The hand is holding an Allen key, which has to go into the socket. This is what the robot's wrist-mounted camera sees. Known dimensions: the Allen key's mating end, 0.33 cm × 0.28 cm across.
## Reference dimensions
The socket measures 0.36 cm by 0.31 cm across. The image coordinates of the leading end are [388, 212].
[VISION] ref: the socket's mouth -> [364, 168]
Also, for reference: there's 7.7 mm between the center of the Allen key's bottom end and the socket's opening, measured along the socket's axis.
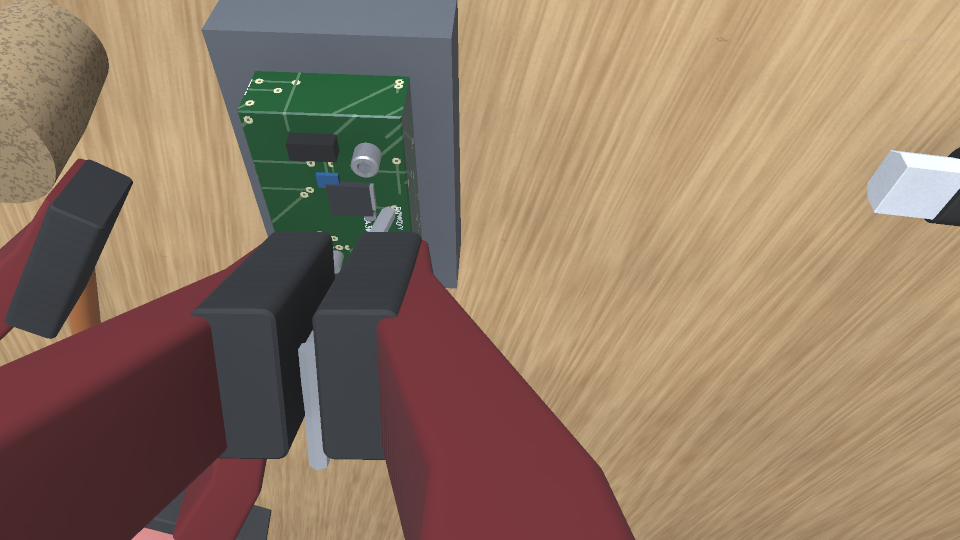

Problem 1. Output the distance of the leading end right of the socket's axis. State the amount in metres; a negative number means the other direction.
0.0071

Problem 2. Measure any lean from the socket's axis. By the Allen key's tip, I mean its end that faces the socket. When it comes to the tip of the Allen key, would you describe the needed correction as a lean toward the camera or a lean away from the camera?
Toward

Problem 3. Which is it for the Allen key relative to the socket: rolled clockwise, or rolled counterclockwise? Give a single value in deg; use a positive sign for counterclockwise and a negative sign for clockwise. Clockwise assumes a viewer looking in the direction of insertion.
0

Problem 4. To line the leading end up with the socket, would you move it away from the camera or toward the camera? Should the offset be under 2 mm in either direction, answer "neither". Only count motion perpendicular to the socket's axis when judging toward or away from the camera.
Toward

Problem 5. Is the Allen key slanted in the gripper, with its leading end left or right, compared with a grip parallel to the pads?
Right

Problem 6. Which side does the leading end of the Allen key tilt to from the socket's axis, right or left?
Right
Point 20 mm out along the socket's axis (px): [348, 234]
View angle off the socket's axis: 42°
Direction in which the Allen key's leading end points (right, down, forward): [0.08, -0.44, 0.89]
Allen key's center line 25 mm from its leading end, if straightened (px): [371, 303]
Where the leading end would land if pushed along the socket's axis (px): [393, 188]
